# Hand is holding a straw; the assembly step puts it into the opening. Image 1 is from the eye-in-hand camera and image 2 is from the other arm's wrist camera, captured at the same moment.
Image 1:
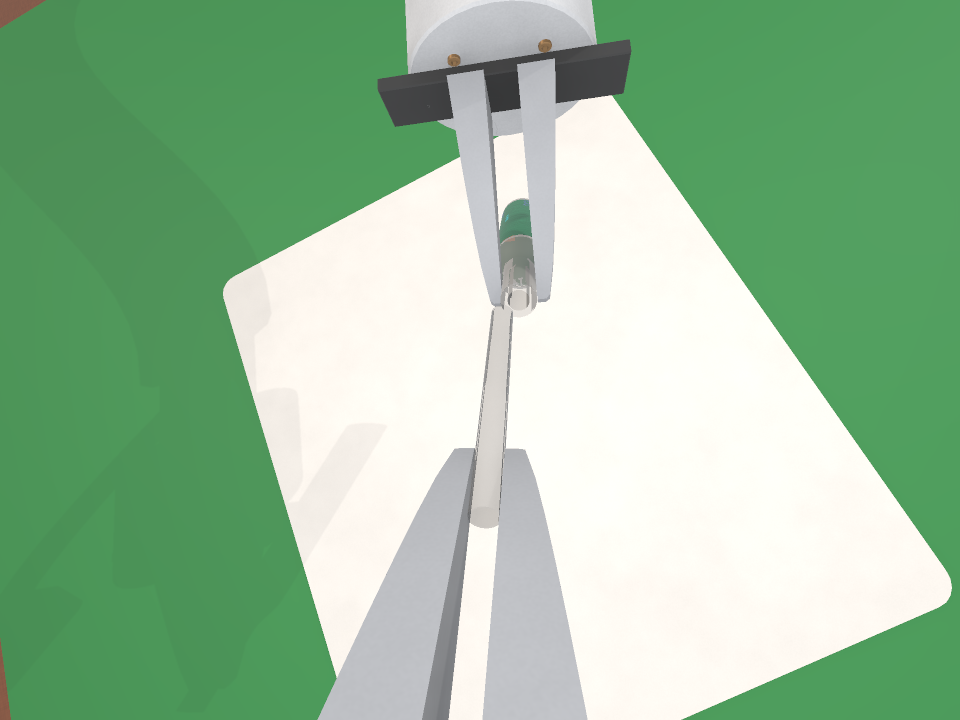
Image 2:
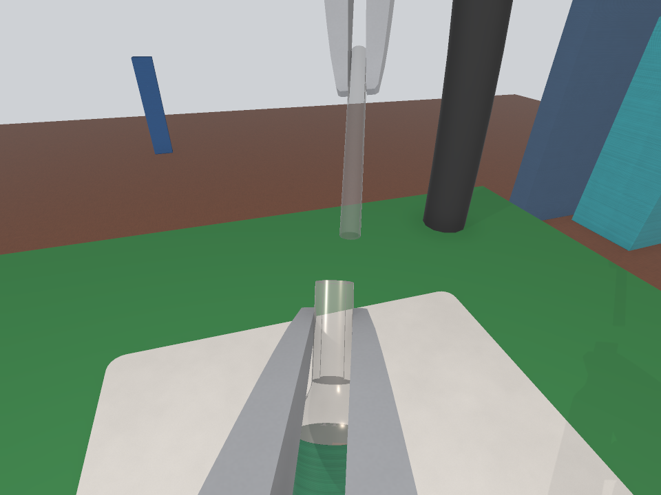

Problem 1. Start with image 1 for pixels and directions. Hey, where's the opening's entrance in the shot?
(518, 300)
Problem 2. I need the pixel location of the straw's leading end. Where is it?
(502, 314)
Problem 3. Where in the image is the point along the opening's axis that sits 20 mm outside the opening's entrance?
(517, 323)
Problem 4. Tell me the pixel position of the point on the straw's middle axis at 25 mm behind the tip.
(498, 360)
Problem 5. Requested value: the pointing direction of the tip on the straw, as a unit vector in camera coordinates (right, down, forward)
[0.08, -0.60, 0.80]
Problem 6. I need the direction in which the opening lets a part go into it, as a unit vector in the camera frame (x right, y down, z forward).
[0.08, -0.47, 0.88]
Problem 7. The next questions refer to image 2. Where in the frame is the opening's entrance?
(334, 282)
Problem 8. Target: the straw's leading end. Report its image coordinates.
(350, 235)
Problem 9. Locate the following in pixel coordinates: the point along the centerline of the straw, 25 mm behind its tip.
(353, 170)
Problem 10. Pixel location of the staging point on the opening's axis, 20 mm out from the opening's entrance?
(336, 223)
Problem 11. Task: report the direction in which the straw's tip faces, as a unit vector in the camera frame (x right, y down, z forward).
[-0.06, 0.94, -0.33]
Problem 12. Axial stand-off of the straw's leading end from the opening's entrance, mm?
15 mm
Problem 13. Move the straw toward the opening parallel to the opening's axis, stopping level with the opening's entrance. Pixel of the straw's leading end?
(349, 282)
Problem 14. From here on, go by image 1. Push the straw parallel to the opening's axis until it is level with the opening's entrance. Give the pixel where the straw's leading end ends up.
(504, 297)
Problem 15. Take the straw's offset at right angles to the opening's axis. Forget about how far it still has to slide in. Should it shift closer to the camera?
No
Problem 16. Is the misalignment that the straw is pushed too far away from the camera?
No
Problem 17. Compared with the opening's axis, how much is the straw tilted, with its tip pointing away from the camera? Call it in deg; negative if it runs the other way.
-9
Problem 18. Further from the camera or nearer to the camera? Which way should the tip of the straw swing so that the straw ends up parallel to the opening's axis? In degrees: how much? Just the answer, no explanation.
further, 9°
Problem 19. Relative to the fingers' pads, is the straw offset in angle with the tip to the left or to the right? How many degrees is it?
0°
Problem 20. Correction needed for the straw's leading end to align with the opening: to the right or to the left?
right
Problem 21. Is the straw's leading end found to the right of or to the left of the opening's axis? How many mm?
left, 5 mm
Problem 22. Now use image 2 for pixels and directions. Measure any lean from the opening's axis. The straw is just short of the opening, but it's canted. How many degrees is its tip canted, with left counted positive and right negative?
+2°
